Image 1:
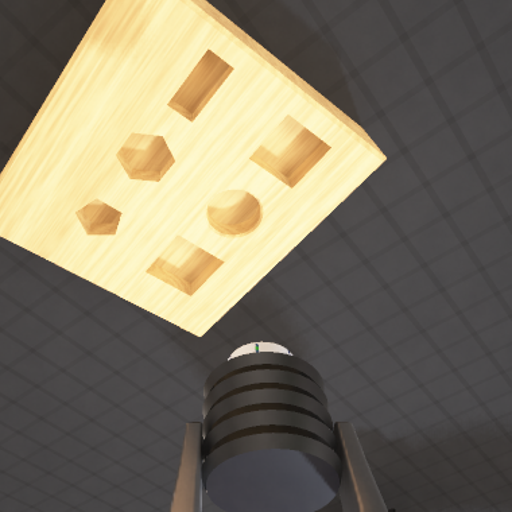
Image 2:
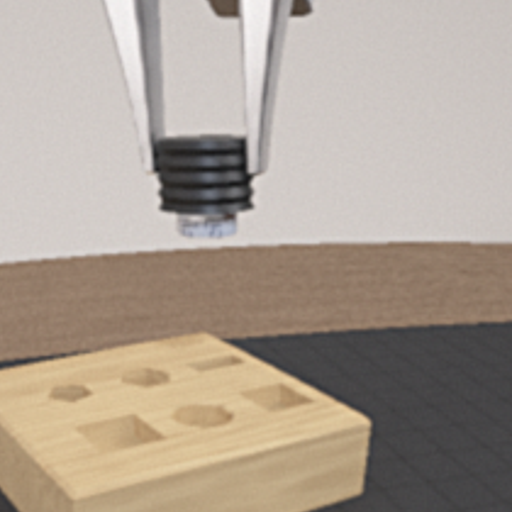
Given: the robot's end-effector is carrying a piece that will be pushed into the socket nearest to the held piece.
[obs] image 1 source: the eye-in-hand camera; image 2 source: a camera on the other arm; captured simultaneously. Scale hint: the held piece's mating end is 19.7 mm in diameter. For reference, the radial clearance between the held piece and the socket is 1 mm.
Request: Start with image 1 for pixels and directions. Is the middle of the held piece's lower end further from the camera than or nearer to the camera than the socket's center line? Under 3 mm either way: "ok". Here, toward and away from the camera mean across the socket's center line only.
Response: Further

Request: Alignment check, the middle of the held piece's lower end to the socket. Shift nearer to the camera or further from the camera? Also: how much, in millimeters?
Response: Nearer, 6 mm

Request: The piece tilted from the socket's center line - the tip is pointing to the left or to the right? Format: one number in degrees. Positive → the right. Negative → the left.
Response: 2

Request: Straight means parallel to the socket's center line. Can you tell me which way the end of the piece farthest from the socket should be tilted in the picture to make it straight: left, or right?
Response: Right

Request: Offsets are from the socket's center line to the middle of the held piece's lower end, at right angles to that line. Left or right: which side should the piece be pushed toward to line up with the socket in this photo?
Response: left

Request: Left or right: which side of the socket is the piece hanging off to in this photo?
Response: right
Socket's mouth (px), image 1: (233, 214)
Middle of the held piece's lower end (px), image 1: (260, 365)
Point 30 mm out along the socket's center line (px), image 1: (239, 262)
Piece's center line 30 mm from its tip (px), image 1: (271, 480)
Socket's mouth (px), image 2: (201, 413)
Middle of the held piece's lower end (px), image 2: (207, 232)
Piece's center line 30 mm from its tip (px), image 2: (204, 141)
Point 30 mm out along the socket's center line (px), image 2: (203, 334)
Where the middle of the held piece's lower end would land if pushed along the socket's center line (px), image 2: (204, 421)
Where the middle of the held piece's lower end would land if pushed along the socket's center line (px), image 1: (240, 225)
